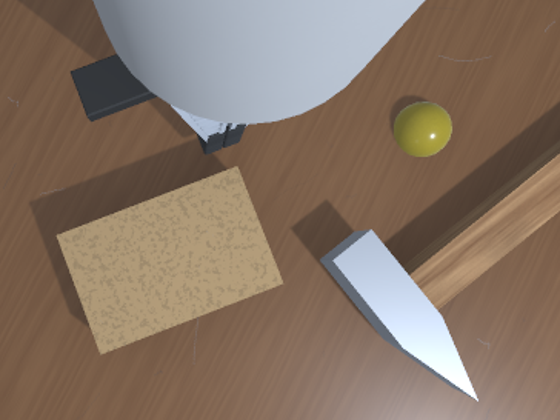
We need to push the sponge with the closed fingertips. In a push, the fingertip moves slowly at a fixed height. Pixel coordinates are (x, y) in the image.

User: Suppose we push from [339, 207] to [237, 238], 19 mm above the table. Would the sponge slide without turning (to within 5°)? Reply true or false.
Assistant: true
